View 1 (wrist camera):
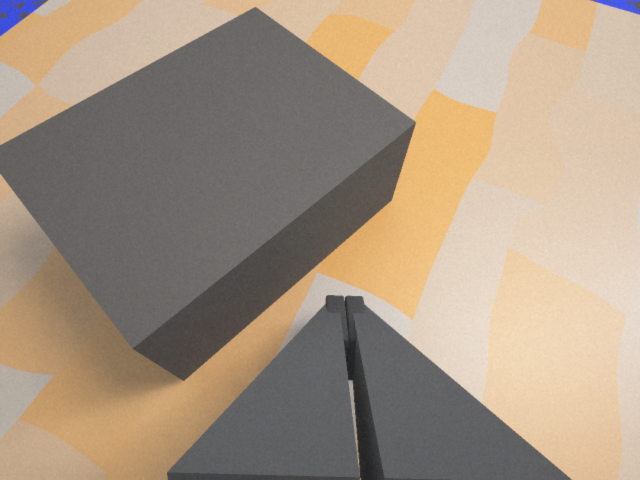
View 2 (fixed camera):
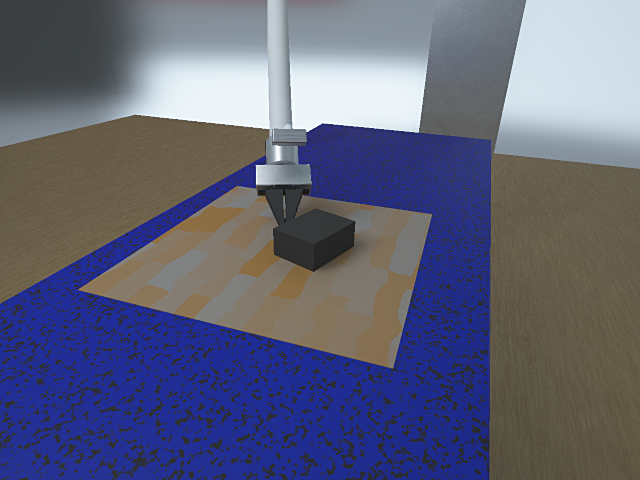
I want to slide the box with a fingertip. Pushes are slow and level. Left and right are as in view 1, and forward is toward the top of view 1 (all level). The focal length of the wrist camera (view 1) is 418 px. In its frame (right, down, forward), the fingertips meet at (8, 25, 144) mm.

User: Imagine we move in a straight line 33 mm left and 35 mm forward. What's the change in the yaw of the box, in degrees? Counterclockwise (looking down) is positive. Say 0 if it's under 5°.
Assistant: 0

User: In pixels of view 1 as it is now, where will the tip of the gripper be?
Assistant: (255, 224)
